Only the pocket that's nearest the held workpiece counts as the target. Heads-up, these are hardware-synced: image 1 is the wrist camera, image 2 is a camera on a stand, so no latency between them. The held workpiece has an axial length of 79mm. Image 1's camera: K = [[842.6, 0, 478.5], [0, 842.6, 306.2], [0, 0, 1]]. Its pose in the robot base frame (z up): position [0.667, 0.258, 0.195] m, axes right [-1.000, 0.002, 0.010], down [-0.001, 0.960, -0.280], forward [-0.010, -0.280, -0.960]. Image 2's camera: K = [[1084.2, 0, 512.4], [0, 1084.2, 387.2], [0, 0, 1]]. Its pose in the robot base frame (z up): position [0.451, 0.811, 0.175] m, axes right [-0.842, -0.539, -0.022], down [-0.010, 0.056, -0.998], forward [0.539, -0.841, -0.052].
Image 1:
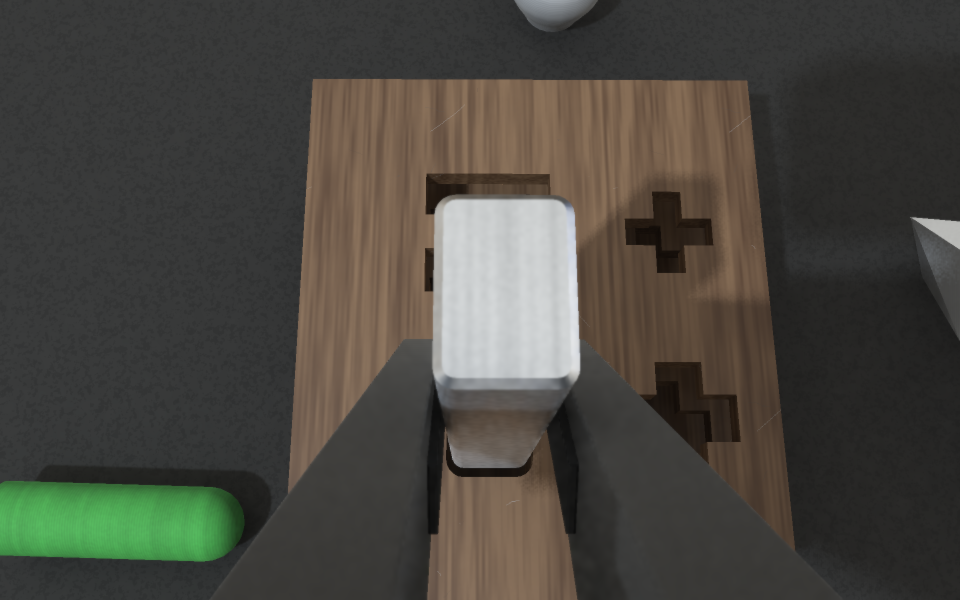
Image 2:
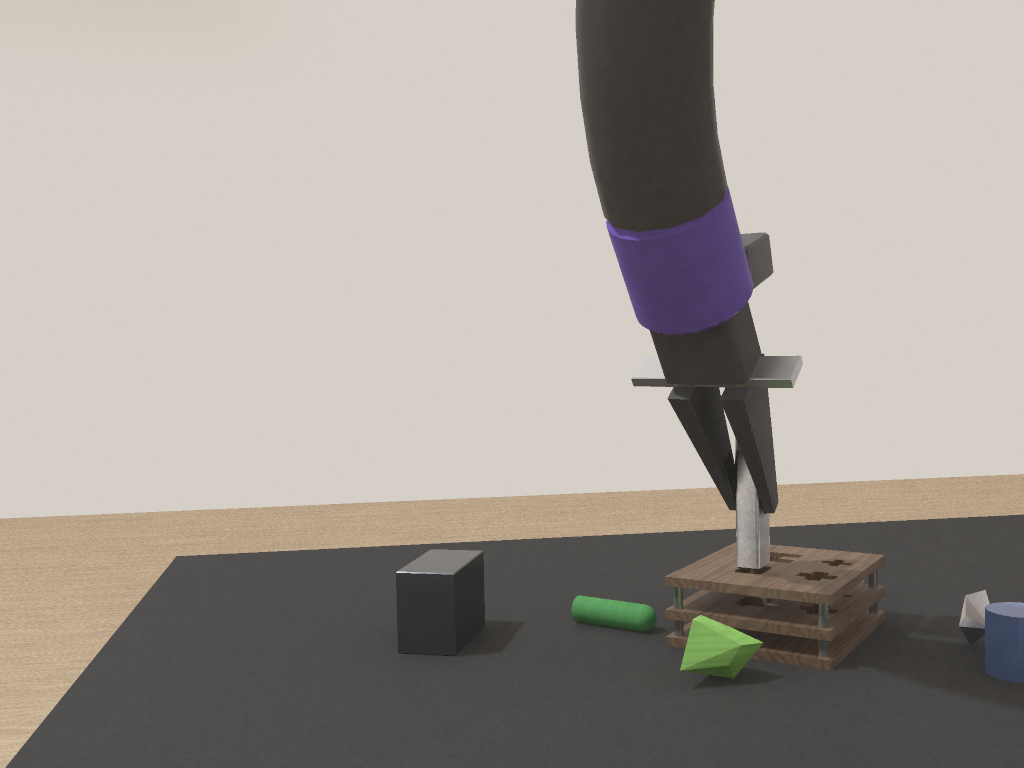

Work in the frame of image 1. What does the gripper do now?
It's lined up and straight, so slide it straight in.
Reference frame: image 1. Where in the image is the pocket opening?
(489,418)
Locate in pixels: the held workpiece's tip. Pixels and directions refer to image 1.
(489,414)
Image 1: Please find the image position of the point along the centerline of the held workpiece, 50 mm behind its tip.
(497,354)
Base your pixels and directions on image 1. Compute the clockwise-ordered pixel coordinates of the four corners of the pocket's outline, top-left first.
(447,361), (531,361), (533,477), (445,477)
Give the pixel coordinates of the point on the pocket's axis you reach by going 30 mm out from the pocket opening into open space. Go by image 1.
(493,387)
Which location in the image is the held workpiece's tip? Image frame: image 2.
(753,566)
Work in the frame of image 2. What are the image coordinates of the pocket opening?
(753,569)
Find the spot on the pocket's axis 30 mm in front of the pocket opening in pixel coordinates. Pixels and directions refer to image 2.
(752,516)
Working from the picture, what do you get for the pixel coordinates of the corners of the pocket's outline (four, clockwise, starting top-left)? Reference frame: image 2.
(732,571), (746,564), (773,567), (760,574)
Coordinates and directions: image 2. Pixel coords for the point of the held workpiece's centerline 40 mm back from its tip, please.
(752,495)
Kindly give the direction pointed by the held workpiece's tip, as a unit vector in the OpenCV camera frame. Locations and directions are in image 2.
[0.03, 1.00, 0.05]
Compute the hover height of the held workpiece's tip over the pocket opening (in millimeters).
1.9 mm
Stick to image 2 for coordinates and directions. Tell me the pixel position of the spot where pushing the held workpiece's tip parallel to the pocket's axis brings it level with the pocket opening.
(753,569)
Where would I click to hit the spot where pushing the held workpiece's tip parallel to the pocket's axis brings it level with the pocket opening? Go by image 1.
(489,416)
